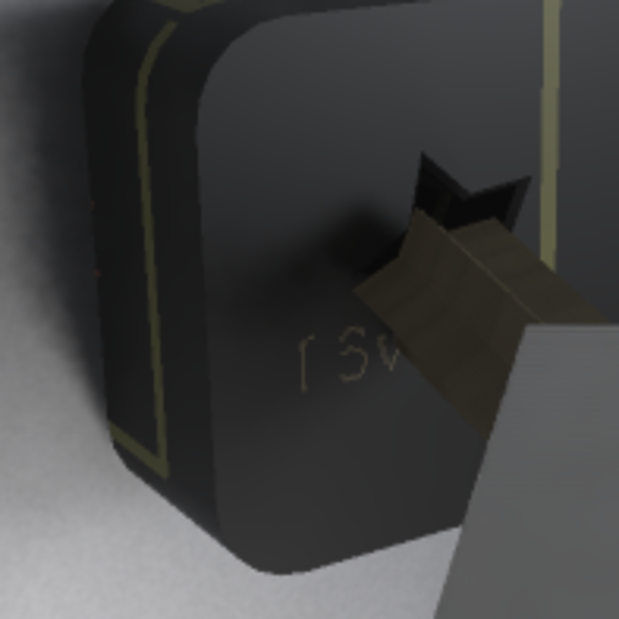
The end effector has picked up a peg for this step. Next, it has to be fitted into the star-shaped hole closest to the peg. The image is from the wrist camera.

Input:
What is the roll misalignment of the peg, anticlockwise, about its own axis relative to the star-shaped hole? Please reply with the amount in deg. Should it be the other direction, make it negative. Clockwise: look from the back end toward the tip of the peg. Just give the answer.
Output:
1
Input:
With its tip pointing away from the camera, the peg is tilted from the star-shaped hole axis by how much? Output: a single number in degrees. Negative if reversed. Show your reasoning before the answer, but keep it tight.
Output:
Tip at x=428, y=273
10 mm back along its center line: x=500, y=344
If it were straight, that would be at x=504, y=309
The difference has a component of 14.8 px further from the camera
At about 10.66 px/mm, that's 14.8 / 10.66 = 1.4 mm
Its back end leans asin(1.4 / 10) = 8° that way, so its tip points nearer to the camera
Answer: -8
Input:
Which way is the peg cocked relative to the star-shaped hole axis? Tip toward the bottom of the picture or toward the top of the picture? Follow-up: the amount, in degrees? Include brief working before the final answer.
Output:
Tip at x=428, y=273
10 mm back along its center line: x=500, y=344
If it were straight, that would be at x=504, y=309
The difference has a component of 33.1 px toward the bottom of the picture
At about 13.86 px/mm, that's 33.1 / 13.86 = 2.4 mm
Its back end leans asin(2.4 / 10) = 14° that way, so its tip points toward the top of the picture
Answer: 14° up
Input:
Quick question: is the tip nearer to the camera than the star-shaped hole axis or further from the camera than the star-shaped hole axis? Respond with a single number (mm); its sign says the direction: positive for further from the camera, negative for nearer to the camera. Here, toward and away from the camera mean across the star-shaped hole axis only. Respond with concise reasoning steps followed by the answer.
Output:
Tip at x=428, y=273, star-shaped hole at x=453, y=256
Gap along the axis ≈ 1.9 mm
Pushed straight in, it lands at x=414, y=267
Its miss has a component of 30.8 px nearer to the camera
Scale that way ≈ 10.37 px/mm
Offset = 30.8 / 10.37 = 3.0 mm
Answer: -3.0
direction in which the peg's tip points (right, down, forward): [-0.56, -0.54, 0.63]
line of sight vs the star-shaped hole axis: 37°
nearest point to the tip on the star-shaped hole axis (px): x=467, y=263
